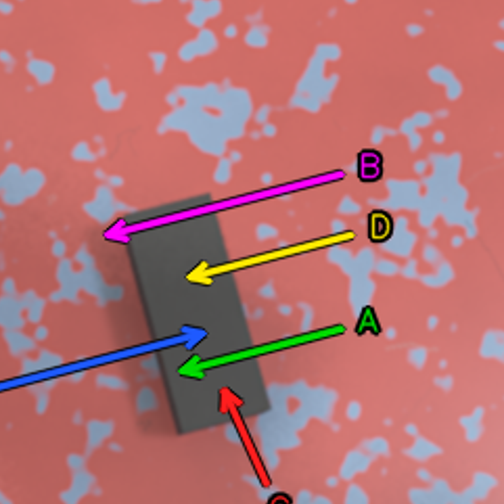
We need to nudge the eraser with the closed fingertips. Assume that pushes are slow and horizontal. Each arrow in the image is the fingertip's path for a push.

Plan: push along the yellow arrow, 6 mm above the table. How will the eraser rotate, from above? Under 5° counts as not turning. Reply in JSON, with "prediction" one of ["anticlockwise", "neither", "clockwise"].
{"prediction": "anticlockwise"}
